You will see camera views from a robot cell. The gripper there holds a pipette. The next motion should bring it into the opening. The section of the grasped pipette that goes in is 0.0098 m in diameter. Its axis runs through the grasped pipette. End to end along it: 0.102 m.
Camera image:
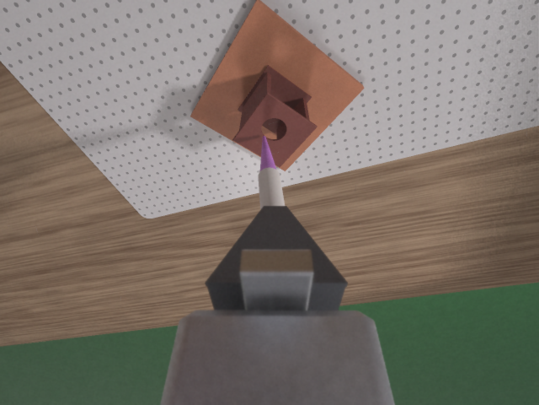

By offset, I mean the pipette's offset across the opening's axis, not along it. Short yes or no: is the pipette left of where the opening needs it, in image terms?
Yes
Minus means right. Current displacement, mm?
6.1 mm
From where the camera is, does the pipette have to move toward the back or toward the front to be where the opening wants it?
front
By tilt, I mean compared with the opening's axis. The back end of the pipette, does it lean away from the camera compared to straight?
No
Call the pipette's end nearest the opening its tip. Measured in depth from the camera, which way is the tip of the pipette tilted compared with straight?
Away from the camera
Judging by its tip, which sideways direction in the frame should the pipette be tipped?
Right
